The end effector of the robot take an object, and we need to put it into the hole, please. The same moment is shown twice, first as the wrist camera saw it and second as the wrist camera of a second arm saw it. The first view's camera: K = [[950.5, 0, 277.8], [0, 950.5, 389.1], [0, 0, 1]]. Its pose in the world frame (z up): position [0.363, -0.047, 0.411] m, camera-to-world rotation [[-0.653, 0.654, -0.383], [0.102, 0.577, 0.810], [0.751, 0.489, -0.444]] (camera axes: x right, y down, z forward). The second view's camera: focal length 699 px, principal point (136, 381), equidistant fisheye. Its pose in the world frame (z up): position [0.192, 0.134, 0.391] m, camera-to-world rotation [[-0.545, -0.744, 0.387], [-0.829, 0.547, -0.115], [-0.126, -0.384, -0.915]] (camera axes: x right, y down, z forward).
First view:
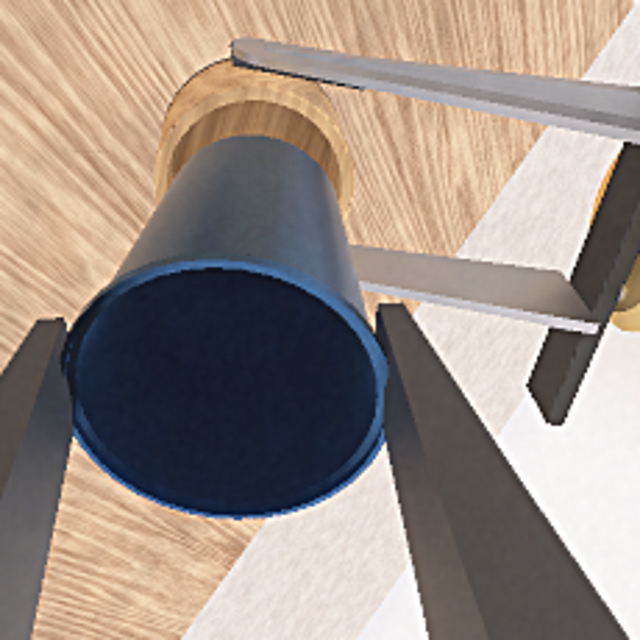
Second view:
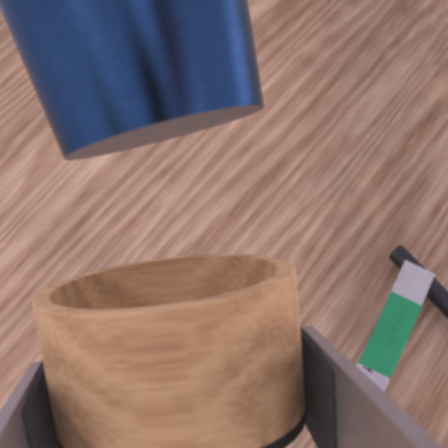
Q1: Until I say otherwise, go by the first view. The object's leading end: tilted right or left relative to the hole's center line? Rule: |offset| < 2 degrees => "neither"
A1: right

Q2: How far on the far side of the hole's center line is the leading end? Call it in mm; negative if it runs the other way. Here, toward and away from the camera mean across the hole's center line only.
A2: -3.9

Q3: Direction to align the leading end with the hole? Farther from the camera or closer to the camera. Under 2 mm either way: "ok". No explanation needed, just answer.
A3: farther

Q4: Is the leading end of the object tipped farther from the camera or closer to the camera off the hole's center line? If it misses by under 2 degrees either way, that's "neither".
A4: closer

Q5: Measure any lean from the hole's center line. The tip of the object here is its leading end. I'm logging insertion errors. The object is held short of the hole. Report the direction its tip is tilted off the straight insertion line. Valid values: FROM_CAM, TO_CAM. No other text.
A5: TO_CAM
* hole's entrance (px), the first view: (254, 187)
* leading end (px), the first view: (253, 215)
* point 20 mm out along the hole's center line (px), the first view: (256, 221)
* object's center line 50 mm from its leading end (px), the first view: (231, 361)
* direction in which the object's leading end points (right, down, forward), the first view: [0.05, -0.63, 0.77]
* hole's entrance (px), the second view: (163, 278)
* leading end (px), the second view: (163, 132)
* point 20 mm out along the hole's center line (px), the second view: (147, 166)
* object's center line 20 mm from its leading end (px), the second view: (133, 26)
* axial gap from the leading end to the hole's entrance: 25.6 mm
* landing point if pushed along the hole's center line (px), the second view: (182, 274)
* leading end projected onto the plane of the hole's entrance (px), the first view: (251, 172)
